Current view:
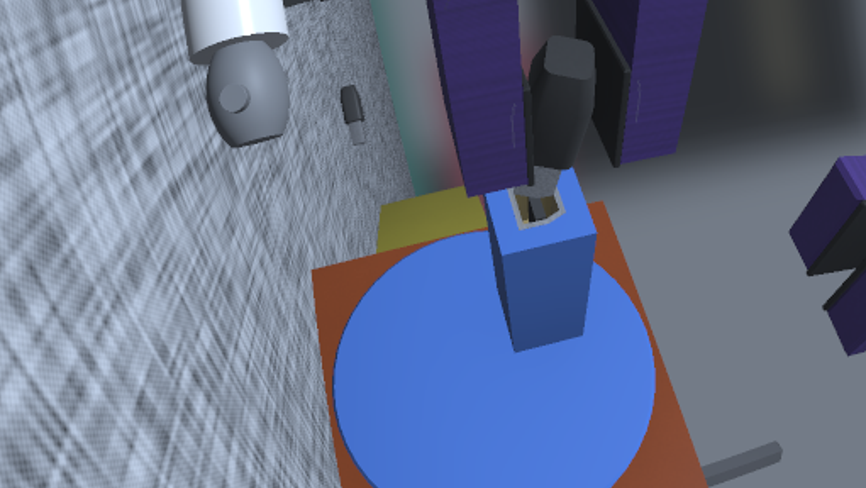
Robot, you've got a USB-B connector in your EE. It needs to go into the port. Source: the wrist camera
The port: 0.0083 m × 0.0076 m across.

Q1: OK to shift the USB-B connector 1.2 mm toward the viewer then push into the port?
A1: No. That move goes the wrong way. Swing the USB-B connector's back end 10° to the left, pivoting on its tip. Turn it 21° anticlockwise, as seen from its back end. Shift the USB-B connector 1.2 mm away from the viewer. Then guide it straight in.
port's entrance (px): (536, 202)
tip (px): (535, 180)
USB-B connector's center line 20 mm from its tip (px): (554, 110)
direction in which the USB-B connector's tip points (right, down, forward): [-0.18, 0.45, 0.88]
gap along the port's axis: 9.2 mm
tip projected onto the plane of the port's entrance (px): (535, 207)
